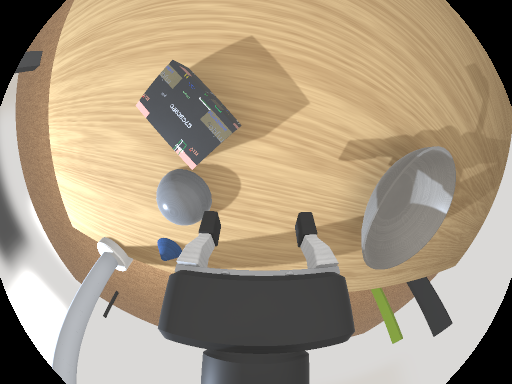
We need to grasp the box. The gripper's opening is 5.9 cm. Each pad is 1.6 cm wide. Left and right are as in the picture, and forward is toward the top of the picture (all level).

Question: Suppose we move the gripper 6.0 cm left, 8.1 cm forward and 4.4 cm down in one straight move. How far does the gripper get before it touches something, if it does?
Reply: About 7.6 cm

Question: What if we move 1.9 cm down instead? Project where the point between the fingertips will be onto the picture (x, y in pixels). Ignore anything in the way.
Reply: [258, 206]

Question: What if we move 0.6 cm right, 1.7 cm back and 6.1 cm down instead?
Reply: [263, 199]

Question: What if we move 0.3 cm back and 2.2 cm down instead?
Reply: [258, 208]

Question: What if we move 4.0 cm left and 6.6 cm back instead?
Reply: [218, 270]

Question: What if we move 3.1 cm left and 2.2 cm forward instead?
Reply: [214, 194]

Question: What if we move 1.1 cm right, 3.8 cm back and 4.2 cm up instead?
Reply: [272, 295]

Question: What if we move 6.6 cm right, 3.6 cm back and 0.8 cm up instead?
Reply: [330, 256]
